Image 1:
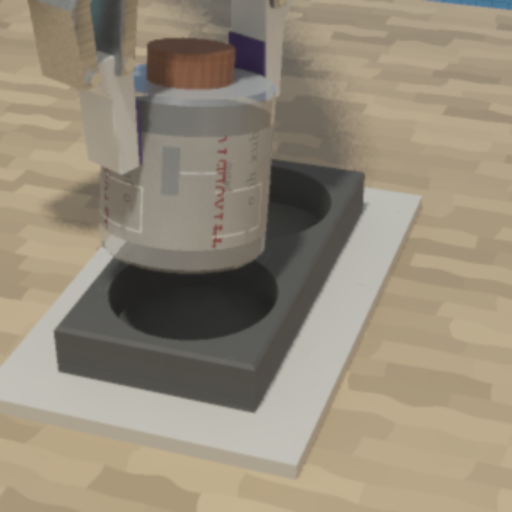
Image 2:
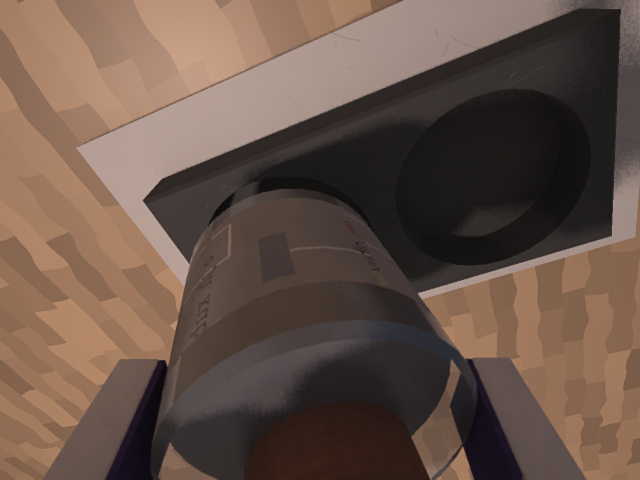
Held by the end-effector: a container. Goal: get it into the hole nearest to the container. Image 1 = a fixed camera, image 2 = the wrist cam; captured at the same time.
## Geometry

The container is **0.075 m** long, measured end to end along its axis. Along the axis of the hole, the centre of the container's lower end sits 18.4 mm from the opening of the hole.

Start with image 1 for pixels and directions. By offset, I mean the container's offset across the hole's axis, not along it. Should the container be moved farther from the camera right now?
No
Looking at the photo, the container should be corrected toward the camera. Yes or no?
Yes
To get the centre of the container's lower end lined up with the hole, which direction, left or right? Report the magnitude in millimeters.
right, 4 mm
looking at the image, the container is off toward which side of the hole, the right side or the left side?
the left side
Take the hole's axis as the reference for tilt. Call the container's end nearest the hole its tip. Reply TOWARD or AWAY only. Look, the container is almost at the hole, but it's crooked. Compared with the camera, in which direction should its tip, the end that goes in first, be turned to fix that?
AWAY
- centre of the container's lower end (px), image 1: (181, 245)
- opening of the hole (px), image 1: (193, 291)
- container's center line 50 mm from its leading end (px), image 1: (188, 115)
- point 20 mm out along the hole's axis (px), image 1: (191, 246)
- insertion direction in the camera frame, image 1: [0.02, 0.81, 0.58]
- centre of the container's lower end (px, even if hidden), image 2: (288, 275)
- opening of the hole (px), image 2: (291, 256)
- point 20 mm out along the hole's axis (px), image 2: (288, 290)
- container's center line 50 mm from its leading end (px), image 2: (316, 400)
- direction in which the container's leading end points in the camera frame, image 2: [-0.21, -0.46, 0.86]
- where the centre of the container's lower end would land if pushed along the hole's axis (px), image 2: (291, 245)
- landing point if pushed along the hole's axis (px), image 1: (183, 286)
